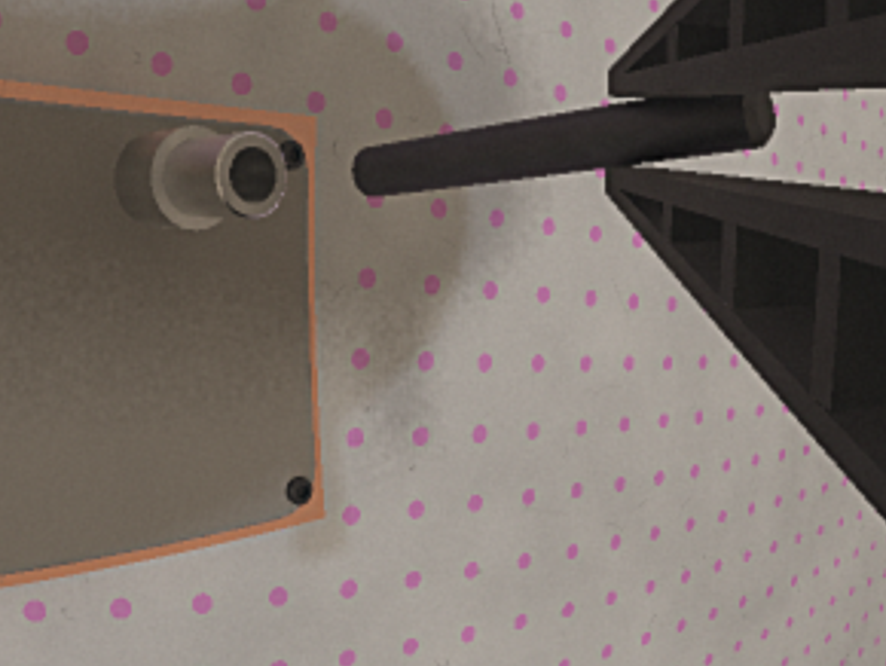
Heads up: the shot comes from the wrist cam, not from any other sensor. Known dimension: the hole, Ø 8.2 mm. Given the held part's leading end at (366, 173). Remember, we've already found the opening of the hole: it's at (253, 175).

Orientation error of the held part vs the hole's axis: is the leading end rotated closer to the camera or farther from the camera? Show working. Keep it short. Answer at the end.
If it were straight, the held part would be seen about 40° from end-on
It's seen about 42° from end-on
Its rear end leans 42 - 40 = 2° farther from the camera, so its leading end points closer to the camera
=> Closer

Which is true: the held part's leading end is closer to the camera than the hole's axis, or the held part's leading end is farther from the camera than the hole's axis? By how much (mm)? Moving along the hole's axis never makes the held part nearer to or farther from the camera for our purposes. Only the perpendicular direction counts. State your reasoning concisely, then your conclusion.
Leading end at (366, 173), hole at (253, 175)
Gap along the axis ≈ 2.6 mm
Pushed straight in, it lands at (355, 173)
Its miss has a component of 102.2 px farther from the camera
Scale that way ≈ 5.29 px/mm
Offset = 102.2 / 5.29 = 19.3 mm
=> Farther, 19.3 mm
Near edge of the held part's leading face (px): (352, 173)
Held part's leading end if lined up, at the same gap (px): (263, 174)
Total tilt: 5°
